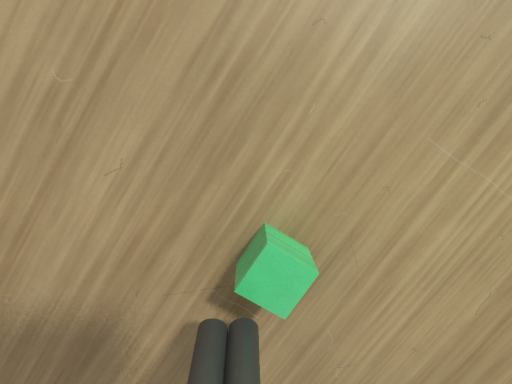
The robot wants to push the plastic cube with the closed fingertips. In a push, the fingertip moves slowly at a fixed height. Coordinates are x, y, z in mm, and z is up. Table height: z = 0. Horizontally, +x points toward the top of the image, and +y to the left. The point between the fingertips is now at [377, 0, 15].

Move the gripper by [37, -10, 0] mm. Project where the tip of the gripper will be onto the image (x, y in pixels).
[253, 255]

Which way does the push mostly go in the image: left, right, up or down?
up

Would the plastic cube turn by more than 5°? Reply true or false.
true
